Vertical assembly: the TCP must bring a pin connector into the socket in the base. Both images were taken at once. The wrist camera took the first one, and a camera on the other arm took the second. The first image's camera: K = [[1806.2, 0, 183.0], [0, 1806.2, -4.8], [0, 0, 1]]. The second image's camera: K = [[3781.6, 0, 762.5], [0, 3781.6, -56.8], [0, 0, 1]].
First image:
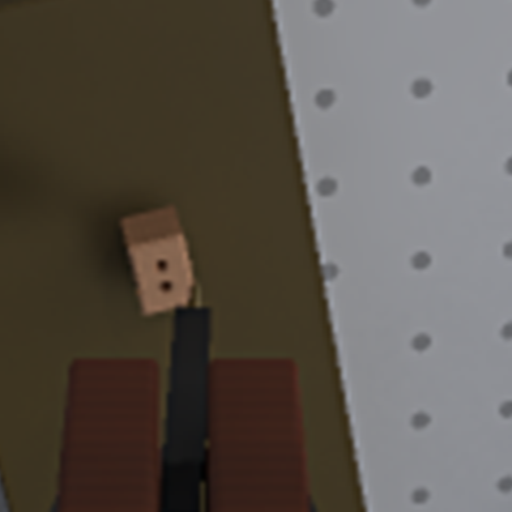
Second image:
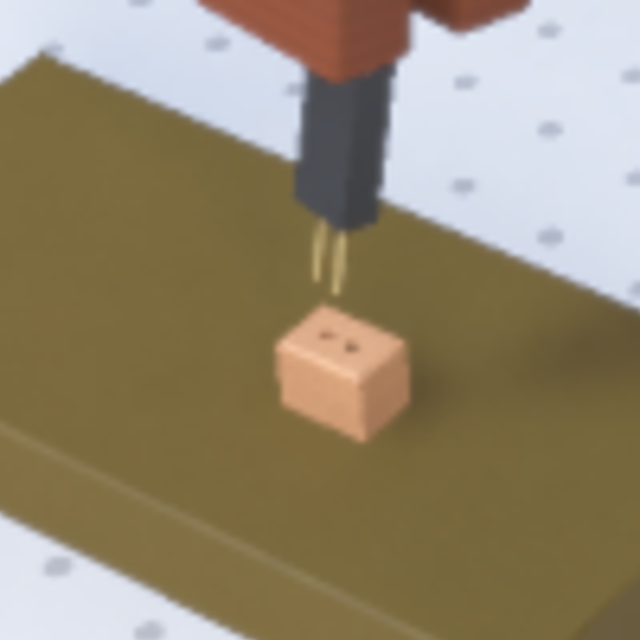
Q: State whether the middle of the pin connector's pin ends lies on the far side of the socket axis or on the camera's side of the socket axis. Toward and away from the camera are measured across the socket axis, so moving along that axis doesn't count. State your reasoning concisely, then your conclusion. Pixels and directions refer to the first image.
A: The first image: tip at (193, 299), socket at (163, 276)
The second image: tip at (327, 284), socket at (340, 339)
Let g be the gap along the axis, d the offset away from the first image's camera, and s the offset to the right in the first image
s ≈ 2.3 mm
In the first image it looks 3.0 mm out along the axis: 0.52 g + 0.86 d - 0.01 s = 3.0
In the second image it looks 4.3 mm out along the axis: 0.77 g + 0.4 d - 0.5 s = 4.3
Solving: g = 7.7 mm, d = -1.1 mm
Answer: Camera's side
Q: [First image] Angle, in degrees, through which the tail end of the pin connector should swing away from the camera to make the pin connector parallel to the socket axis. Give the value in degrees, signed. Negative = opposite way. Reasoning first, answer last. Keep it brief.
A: Tip at (193, 299)
30 mm back along its center line: (182, 476)
If it were straight, that would be at (250, 483)
The difference has a component of 22.1 px towards the camera
At about 9.76 px/mm, that's 22.1 / 9.76 = 2.3 mm
Its tail end leans asin(2.3 / 30) = 4° that way, so its tip points away from the camera
Answer: 4
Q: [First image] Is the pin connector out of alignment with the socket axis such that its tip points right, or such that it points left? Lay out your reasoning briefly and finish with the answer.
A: Tip at (193, 299)
30 mm back along its center line: (182, 476)
If it were straight, that would be at (250, 483)
The difference has a component of 63.2 px left
At about 11.93 px/mm, that's 63.2 / 11.93 = 5.3 mm
Its tail end leans asin(5.3 / 30) = 10° that way, so its tip points right
Answer: Right
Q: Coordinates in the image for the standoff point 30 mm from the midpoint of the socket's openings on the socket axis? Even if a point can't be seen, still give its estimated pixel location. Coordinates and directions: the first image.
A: (212, 447)
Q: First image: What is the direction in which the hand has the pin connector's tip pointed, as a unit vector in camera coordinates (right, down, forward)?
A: [0.04, -0.34, 0.94]
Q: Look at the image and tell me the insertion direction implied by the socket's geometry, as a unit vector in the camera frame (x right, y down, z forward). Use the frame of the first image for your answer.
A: [-0.15, -0.36, 0.92]
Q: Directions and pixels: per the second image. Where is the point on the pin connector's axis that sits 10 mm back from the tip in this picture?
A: (339, 173)
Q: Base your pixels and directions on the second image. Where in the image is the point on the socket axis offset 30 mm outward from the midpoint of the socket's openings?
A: (310, 27)
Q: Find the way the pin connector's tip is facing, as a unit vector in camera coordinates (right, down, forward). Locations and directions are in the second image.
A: [-0.14, 0.88, 0.46]
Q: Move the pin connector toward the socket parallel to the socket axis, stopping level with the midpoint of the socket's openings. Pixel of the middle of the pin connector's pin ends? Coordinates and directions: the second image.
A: (334, 360)
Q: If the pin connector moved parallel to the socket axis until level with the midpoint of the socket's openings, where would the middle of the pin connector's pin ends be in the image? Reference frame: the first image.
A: (182, 261)
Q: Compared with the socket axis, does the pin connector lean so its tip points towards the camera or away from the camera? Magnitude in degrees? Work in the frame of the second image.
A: 5° towards
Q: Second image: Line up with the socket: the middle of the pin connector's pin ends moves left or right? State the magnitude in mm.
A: 0.6 mm right
